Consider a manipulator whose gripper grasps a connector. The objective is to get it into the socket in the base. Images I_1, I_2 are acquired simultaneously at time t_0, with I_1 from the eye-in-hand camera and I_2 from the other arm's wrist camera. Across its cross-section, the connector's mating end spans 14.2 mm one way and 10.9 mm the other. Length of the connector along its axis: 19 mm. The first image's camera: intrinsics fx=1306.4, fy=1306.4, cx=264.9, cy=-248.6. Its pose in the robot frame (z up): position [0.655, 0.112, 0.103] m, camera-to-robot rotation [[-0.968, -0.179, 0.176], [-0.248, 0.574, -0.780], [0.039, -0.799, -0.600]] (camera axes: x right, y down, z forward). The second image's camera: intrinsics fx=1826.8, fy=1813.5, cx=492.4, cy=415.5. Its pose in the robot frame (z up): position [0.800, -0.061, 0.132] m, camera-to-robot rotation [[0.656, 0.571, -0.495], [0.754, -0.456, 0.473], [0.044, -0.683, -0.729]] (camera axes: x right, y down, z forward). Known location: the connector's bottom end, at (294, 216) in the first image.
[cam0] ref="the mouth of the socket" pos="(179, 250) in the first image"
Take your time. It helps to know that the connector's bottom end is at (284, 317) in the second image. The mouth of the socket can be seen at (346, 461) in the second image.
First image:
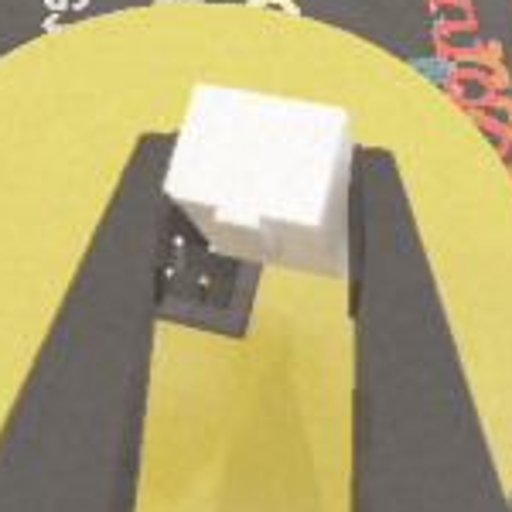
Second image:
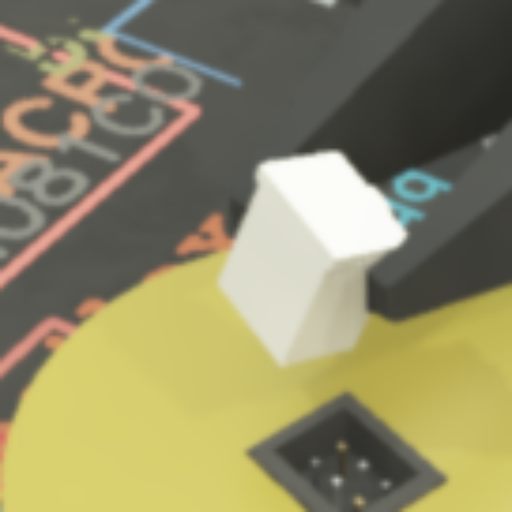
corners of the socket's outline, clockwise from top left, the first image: (134, 195), (252, 222), (228, 310), (103, 279)
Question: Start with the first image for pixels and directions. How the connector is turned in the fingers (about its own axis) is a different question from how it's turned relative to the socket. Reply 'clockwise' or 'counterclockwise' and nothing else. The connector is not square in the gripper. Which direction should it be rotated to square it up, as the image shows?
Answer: counterclockwise
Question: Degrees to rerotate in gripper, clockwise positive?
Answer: -12°
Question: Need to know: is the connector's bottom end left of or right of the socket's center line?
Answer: right
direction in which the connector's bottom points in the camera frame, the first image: [0.22, 0.61, 0.76]
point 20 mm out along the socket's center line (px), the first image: (179, 144)
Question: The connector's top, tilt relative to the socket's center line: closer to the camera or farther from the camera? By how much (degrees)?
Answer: closer, 15°
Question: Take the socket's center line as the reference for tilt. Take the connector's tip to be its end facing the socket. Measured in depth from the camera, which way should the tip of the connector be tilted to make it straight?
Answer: Toward the camera
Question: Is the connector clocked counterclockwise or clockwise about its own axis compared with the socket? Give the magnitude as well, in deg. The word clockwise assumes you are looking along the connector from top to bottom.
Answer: clockwise, 4°
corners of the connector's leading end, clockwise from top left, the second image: (216, 285), (288, 270), (351, 349), (280, 367)
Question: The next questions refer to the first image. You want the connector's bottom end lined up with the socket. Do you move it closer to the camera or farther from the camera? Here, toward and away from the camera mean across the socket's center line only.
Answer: farther
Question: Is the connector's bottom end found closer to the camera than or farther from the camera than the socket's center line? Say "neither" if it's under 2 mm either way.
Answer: closer
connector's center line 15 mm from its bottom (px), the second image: (326, 227)
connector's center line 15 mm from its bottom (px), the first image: (263, 165)
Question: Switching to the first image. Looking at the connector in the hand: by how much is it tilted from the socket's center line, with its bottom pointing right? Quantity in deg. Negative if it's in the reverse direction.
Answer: 15
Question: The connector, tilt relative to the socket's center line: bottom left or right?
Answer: right
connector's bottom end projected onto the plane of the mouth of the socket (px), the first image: (288, 288)
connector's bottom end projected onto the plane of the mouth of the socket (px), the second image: (288, 396)
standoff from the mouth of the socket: 13.8 mm
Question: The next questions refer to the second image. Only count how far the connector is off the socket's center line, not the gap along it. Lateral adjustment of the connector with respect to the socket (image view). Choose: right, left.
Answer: Right
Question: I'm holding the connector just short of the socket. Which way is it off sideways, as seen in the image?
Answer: Left.
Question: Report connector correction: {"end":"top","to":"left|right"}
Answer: {"end":"top","to":"left"}
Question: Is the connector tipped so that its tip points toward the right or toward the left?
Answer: Its tip points toward the left.
